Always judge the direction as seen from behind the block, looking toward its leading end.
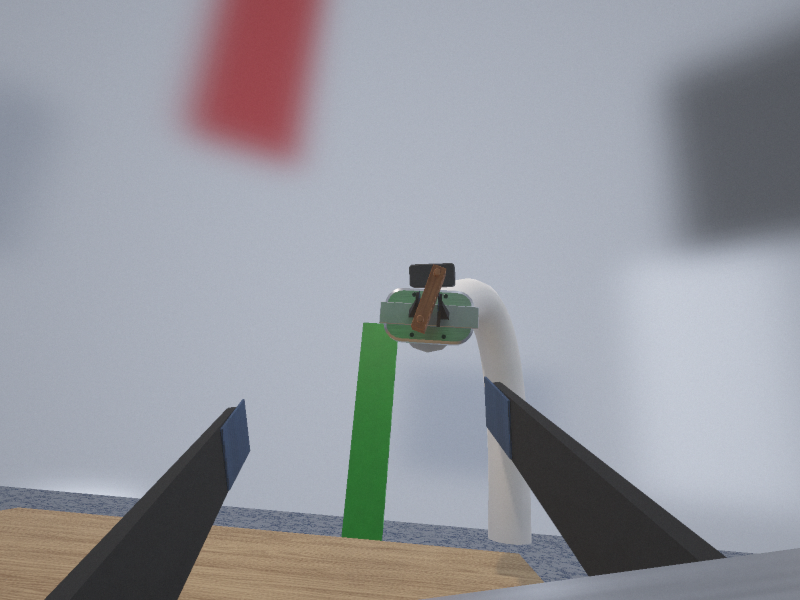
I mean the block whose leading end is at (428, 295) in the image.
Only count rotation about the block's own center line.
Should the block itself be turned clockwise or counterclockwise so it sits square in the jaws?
clockwise
